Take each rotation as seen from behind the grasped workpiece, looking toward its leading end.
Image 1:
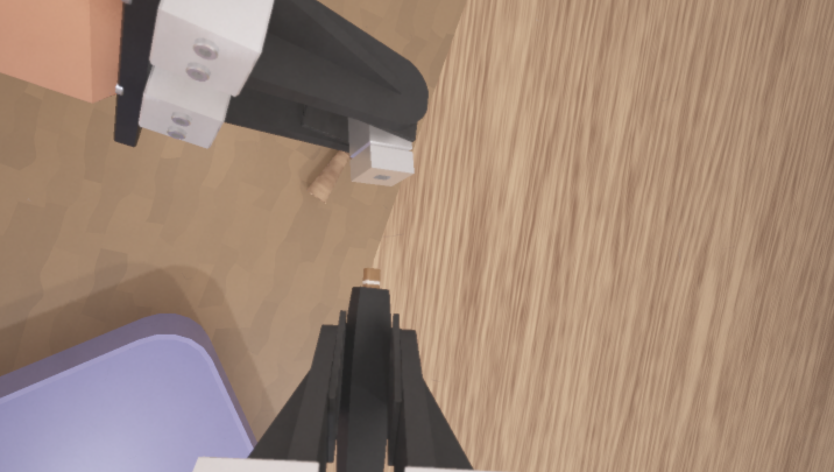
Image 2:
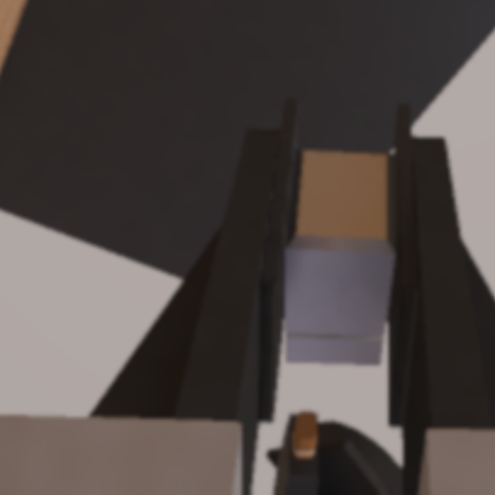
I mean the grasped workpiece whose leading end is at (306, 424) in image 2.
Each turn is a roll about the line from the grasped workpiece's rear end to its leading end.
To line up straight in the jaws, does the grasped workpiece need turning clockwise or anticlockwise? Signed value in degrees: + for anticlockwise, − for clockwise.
31.8
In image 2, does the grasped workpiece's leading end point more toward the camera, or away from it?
Toward
